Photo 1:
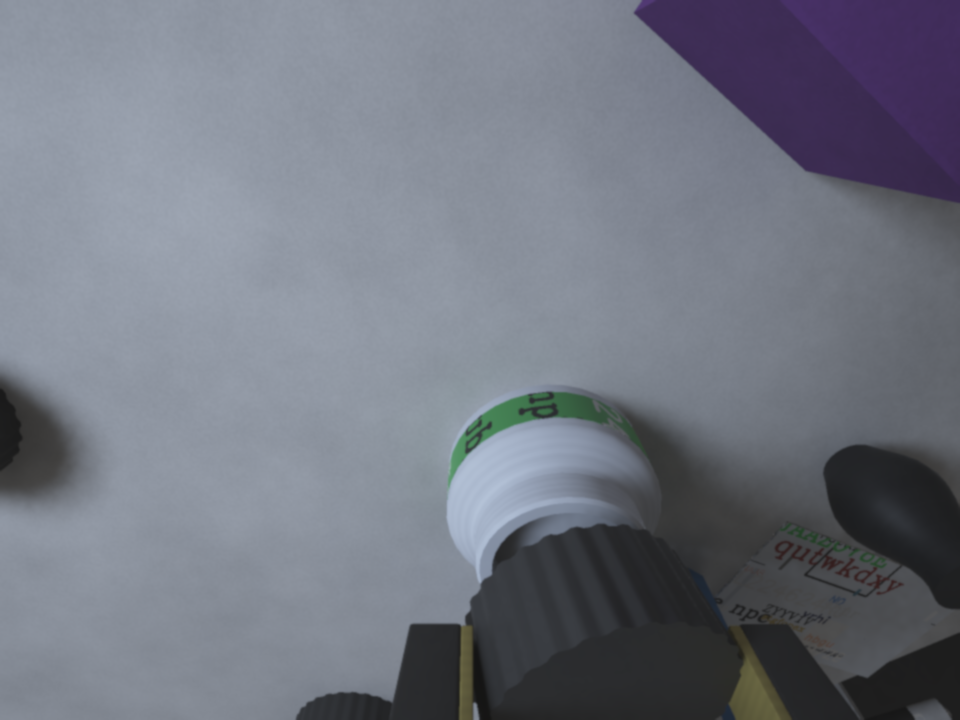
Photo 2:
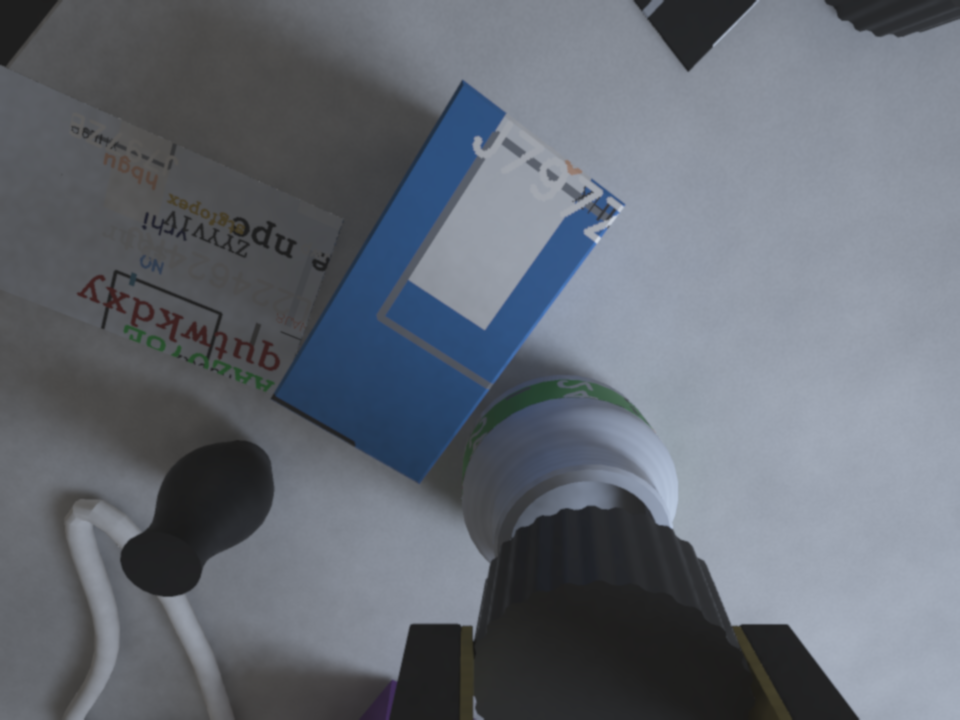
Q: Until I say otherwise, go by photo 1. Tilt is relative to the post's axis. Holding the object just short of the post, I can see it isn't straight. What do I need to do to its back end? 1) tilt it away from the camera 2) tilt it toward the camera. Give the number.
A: 2

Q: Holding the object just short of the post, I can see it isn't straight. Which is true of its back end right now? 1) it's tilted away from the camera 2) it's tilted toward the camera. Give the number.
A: 1

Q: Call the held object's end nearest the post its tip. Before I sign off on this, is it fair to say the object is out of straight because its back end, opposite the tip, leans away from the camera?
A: Yes

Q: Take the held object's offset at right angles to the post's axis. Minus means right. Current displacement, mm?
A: -0.8 mm

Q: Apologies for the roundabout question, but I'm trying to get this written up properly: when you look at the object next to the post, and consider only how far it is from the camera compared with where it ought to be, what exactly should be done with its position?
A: Move it farther from the camera

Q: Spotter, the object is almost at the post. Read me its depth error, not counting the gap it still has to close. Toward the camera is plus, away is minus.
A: +3.7 mm

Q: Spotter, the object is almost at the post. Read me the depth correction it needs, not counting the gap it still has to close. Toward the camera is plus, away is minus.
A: -3.7 mm

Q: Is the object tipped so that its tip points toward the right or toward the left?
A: Its tip points toward the left.
